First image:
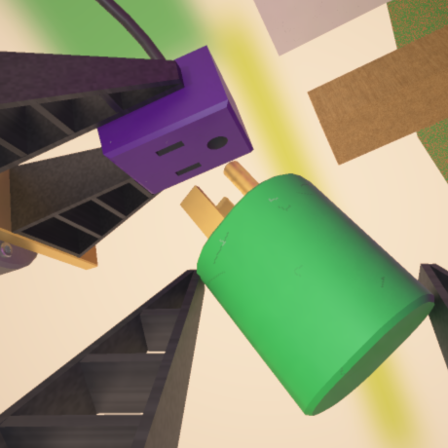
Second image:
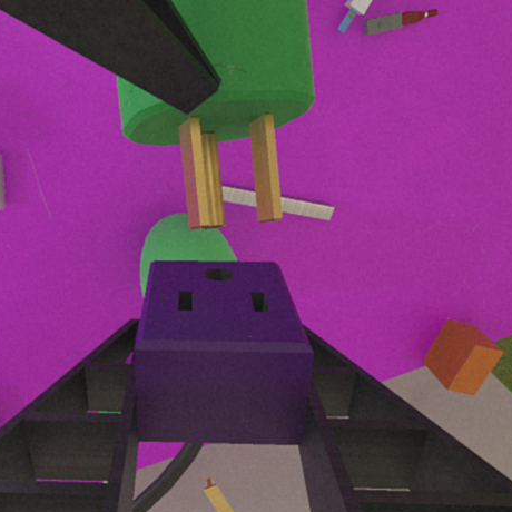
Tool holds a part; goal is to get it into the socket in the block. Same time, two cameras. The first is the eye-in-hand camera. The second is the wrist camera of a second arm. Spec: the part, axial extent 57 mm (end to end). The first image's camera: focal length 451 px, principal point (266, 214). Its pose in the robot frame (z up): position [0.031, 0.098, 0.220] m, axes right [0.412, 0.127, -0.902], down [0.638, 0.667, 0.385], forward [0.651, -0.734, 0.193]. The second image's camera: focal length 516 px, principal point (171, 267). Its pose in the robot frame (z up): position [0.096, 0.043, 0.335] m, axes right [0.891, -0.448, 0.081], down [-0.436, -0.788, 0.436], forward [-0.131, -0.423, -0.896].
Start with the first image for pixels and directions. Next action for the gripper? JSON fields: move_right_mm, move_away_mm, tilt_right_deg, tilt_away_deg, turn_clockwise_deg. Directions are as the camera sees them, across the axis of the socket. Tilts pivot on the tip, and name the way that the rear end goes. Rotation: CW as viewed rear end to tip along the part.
{"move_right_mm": -1.8, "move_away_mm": 0.1, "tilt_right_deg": -19, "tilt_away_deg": 11, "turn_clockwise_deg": 18}
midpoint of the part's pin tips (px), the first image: (216, 184)
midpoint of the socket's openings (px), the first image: (197, 151)
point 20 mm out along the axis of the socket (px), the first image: (219, 217)
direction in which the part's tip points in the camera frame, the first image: [-0.61, -0.64, 0.47]
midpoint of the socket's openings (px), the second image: (220, 287)
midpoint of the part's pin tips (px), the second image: (224, 226)
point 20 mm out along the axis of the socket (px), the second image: (225, 179)
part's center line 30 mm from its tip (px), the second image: (207, 54)
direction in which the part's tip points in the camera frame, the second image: [0.10, 0.99, 0.05]
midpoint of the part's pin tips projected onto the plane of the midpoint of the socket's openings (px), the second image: (221, 283)
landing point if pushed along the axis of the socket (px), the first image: (203, 149)
